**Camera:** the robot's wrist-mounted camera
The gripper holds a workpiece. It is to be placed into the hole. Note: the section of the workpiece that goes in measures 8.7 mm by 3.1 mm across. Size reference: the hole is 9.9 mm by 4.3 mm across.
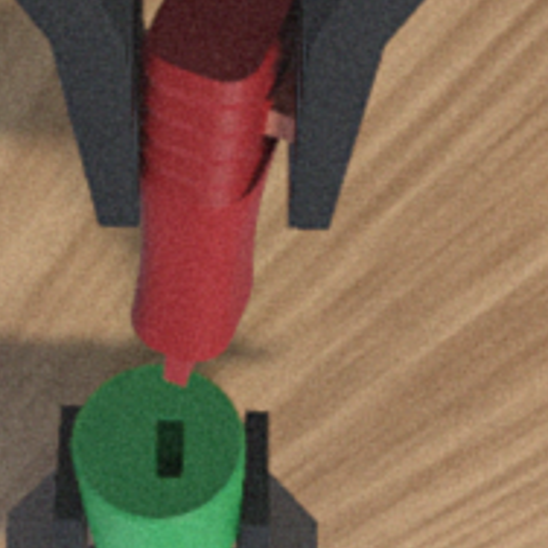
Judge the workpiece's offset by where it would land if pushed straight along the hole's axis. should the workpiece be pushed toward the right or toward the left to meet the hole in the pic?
toward the left

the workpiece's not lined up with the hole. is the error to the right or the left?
to the right

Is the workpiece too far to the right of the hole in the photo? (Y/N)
Y

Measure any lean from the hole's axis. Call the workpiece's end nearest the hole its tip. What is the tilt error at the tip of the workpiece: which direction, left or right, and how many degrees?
Left, 3.4°

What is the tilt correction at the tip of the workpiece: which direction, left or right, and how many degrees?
Right, 3.4°

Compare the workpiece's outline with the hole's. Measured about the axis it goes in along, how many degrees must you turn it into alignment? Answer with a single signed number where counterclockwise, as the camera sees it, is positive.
+20.9 degrees

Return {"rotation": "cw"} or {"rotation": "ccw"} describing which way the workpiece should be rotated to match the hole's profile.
{"rotation": "ccw"}

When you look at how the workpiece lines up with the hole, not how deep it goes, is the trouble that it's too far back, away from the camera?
Yes

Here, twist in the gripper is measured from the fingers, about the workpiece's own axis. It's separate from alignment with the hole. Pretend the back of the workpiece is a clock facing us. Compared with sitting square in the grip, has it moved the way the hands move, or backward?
It has moved the way the hands move, 20.9°.

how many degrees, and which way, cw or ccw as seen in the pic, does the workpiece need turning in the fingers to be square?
20.9° ccw
